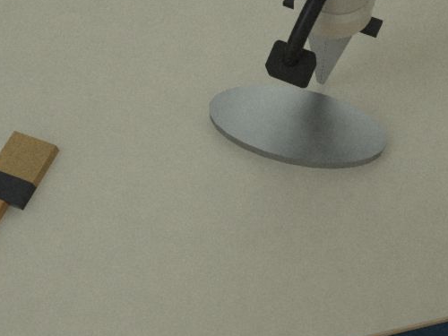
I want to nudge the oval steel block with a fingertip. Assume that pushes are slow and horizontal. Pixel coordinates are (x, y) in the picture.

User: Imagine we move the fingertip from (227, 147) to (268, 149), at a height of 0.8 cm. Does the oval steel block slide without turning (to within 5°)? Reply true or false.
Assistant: true
